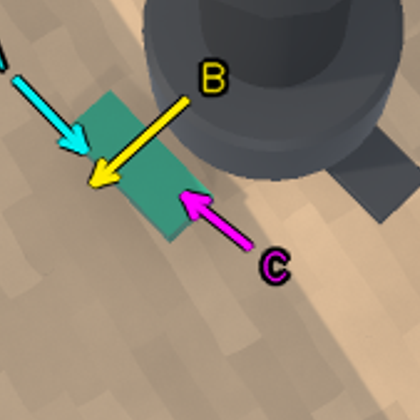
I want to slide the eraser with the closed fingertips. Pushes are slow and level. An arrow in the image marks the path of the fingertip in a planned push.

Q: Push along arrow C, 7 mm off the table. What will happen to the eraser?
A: It slides along with almost no turn.
